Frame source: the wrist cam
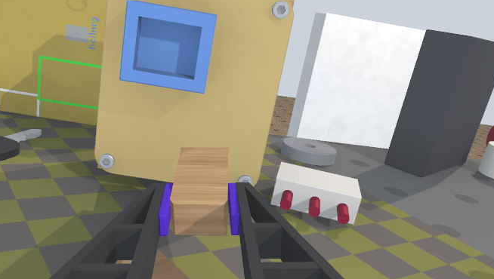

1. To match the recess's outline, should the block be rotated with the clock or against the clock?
with
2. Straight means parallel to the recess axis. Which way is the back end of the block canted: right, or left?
It's canted left.
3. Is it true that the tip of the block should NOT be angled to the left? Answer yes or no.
no
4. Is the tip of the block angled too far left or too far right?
Too far right
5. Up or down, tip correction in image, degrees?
Down 9°
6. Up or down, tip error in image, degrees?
Up 9°
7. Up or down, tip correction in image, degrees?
Down 9°
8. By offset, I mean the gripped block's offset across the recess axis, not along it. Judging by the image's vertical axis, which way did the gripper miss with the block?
Down
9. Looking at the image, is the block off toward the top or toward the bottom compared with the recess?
It's off toward the bottom of the image.
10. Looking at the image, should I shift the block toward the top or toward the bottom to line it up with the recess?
Shift it toward the top of the image.
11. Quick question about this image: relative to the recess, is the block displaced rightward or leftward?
It's displaced rightward.
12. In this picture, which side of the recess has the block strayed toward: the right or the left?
It has strayed toward the right.
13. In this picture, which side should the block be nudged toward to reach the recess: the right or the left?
It should be nudged toward the left.
